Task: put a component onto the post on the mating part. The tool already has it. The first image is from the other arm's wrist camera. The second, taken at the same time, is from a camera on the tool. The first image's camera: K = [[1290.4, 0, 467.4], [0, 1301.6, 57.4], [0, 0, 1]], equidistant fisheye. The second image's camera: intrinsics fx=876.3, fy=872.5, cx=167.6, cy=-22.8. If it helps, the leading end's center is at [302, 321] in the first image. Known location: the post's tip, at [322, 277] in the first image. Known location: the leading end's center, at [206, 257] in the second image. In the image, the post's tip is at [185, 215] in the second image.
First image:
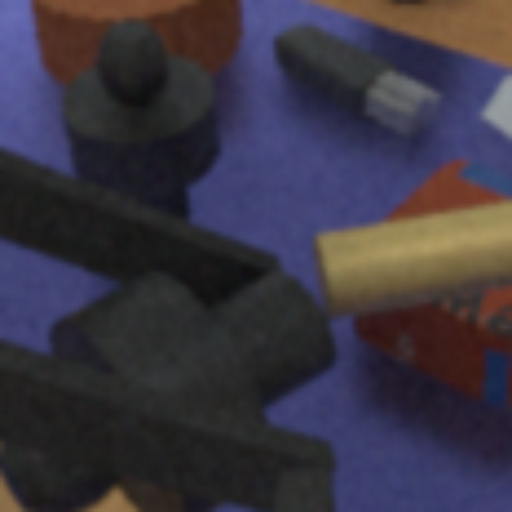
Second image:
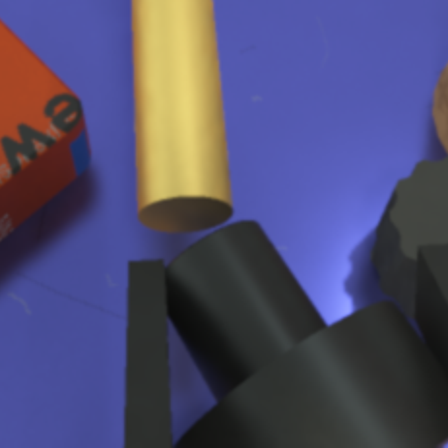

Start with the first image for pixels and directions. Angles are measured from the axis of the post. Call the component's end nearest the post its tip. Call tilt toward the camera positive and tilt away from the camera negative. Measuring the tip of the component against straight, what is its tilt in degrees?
-21.1°
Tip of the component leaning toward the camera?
No
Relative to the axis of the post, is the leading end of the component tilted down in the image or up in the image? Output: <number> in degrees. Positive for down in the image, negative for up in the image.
-17.9
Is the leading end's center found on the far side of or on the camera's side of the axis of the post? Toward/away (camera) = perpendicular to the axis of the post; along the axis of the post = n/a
far side
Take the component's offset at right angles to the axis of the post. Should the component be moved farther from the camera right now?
No
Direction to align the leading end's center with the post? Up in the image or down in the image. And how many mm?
6.0 mm up
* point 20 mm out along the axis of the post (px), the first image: [192, 299]
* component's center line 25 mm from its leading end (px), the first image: [167, 398]
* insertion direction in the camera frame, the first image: [0.96, -0.14, 0.25]
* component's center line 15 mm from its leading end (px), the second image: [268, 355]
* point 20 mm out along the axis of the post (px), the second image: [195, 371]
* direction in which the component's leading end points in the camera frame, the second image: [-0.50, -0.68, 0.54]
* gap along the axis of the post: 4.0 mm
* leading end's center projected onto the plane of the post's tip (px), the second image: [204, 229]
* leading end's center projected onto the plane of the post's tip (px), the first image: [327, 316]
